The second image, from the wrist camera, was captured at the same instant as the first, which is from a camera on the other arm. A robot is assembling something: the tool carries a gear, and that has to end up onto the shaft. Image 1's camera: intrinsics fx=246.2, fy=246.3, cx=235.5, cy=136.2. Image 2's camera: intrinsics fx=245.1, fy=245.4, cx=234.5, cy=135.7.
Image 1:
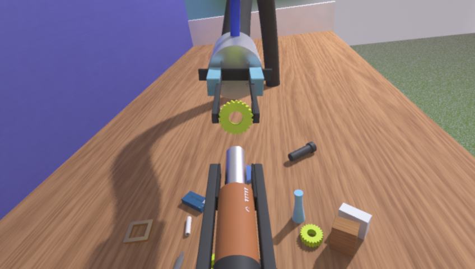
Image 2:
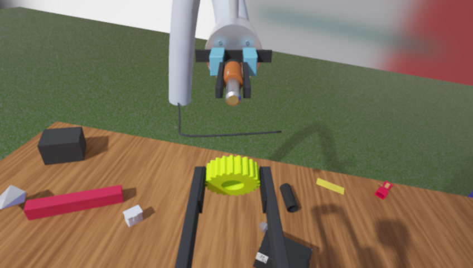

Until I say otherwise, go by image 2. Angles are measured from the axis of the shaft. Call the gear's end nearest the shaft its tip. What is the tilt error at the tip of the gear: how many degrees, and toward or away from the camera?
21.5° toward the camera

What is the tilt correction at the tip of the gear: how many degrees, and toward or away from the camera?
21.5° away from the camera

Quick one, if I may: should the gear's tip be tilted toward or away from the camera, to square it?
Away

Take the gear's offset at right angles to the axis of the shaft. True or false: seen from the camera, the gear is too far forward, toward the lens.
False

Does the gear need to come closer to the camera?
Yes.
